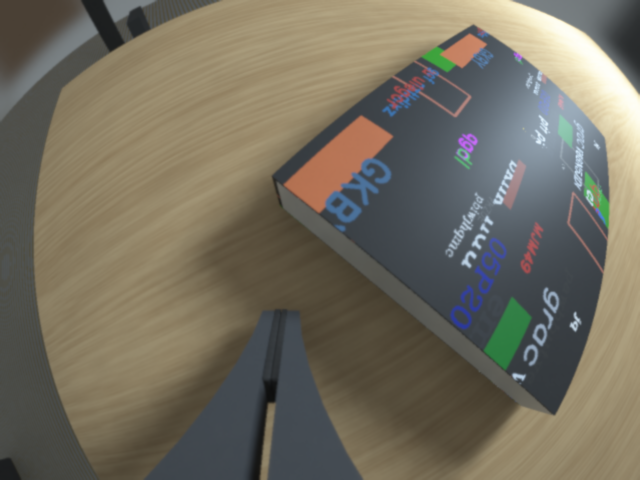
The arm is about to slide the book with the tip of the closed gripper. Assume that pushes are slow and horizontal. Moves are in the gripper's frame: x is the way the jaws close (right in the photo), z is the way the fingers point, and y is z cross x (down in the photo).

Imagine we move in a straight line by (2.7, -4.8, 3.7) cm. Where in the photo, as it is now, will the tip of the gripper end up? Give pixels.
(354, 159)

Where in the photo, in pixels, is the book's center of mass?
(521, 149)

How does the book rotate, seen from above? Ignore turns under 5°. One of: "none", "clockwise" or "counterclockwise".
clockwise
